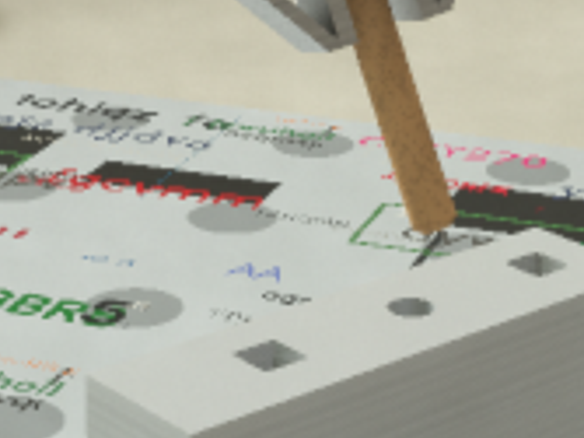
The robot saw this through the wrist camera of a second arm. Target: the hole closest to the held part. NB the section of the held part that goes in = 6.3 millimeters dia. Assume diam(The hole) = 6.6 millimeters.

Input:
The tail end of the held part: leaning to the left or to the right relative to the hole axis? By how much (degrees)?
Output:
19° left
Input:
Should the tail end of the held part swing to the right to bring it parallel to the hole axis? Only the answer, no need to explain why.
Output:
Yes
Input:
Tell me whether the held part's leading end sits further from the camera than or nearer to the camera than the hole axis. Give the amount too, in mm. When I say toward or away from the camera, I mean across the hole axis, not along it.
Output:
1.3 mm further
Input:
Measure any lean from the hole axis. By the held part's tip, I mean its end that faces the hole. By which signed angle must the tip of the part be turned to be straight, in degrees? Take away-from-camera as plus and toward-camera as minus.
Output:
+10°
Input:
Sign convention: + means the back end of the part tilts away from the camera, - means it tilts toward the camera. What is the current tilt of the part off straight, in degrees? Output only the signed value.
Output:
+10
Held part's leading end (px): x=436, y=228
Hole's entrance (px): x=411, y=307
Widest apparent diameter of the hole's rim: 48 px
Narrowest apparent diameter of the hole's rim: 19 px
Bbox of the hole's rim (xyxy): [386, 297, 435, 317]
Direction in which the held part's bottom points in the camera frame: [0.31, 0.94, 0.12]
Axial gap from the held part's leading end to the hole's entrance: 11.0 mm
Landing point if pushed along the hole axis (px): x=434, y=304
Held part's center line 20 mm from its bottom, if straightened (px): x=441, y=85
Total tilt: 22°
